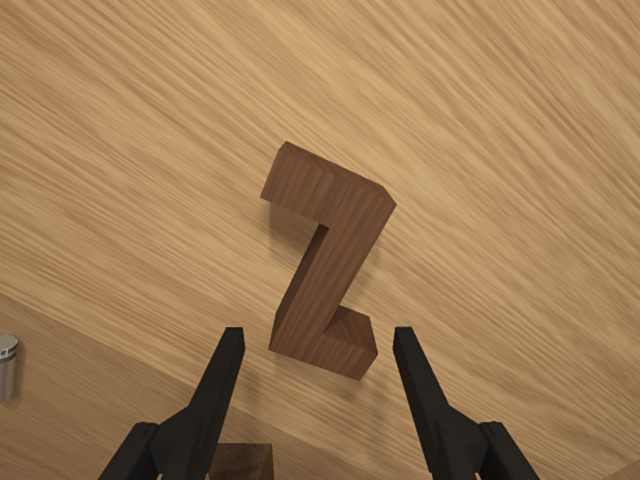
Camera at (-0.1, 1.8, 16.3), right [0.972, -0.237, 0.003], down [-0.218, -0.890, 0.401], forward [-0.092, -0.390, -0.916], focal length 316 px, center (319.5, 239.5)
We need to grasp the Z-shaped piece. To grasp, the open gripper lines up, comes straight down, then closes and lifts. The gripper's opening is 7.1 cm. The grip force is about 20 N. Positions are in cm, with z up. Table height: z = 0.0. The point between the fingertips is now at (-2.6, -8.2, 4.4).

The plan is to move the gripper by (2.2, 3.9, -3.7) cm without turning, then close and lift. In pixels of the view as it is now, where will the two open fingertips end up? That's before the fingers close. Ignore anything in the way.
(274, 226) and (409, 226)

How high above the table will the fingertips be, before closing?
0.7 cm

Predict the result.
It's held firmly, and lifts cleanly.

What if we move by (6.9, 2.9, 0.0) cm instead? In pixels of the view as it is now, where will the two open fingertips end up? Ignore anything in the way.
(376, 255) and (545, 255)

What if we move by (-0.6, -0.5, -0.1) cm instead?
(236, 347) and (381, 347)
